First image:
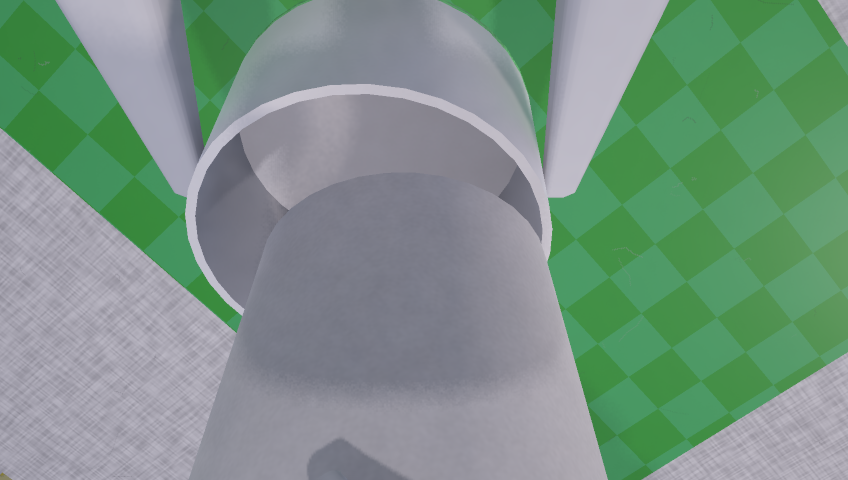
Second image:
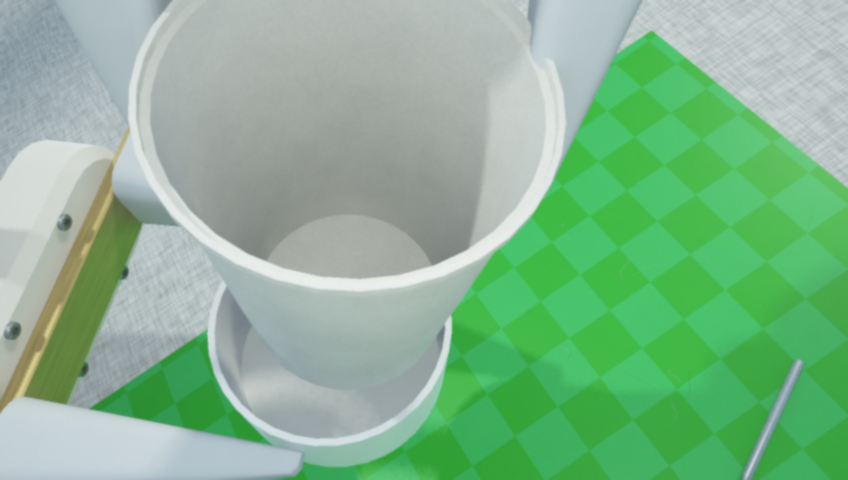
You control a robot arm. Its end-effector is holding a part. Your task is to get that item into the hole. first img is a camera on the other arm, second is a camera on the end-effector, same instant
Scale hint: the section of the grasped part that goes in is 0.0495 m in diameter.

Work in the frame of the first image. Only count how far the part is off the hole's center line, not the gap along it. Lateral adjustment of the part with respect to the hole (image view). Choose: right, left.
Left
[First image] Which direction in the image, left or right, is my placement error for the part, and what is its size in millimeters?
Right, 6.6 mm
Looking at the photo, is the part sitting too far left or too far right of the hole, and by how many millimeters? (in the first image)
Too far right, 6.6 mm
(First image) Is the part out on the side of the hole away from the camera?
Yes
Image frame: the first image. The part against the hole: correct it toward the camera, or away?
toward the camera
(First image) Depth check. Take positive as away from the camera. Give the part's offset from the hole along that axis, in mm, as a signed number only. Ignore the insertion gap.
+3.1
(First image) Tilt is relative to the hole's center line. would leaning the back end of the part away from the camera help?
no
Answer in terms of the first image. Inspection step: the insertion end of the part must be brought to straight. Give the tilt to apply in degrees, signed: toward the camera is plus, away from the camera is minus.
-4.2°
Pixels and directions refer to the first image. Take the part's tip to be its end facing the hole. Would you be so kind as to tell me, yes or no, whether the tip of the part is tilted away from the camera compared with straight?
No
